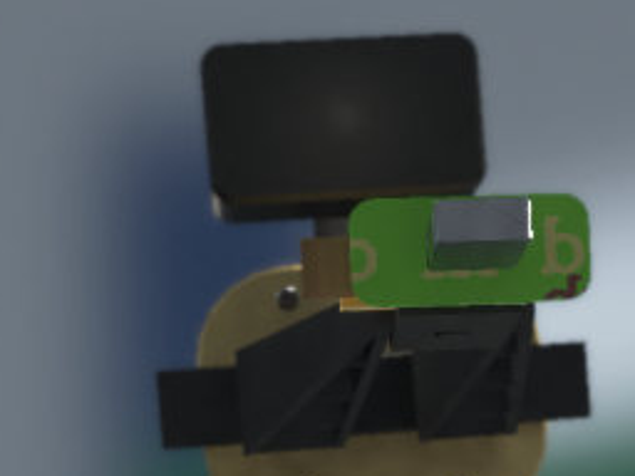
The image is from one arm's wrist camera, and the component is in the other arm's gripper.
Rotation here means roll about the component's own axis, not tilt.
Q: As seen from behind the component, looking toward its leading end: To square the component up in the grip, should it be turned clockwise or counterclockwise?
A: clockwise
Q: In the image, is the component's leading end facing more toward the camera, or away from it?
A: toward
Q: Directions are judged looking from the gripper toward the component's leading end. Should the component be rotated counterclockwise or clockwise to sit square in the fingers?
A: clockwise
